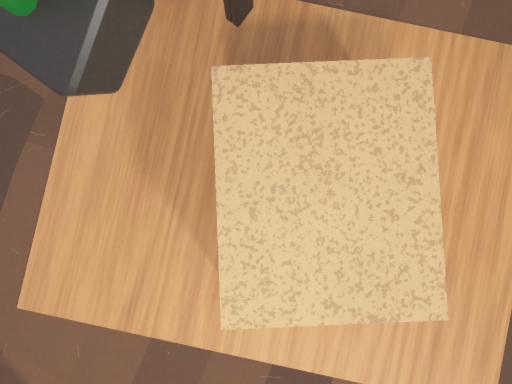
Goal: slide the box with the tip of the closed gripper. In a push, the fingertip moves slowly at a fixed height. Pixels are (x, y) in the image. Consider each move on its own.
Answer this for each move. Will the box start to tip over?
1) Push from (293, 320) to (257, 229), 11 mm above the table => No
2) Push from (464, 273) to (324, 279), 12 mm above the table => No
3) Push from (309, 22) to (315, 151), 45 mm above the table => No
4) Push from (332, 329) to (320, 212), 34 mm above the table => No
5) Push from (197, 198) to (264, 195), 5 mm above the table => No
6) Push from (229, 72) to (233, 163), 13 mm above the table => No
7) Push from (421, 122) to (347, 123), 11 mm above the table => No
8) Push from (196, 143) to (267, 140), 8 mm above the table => No
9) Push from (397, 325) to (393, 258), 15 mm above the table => No
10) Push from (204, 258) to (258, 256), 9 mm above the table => No
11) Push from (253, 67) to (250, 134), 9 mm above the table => No
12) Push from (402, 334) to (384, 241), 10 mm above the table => No
